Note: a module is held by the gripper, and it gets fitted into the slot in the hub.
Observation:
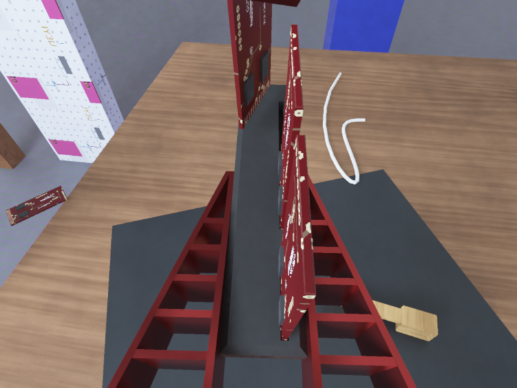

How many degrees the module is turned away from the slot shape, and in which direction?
21.8° clockwise
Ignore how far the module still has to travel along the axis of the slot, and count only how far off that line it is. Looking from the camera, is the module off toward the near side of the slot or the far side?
Far side
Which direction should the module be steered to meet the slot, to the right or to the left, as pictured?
It should be steered to the right.
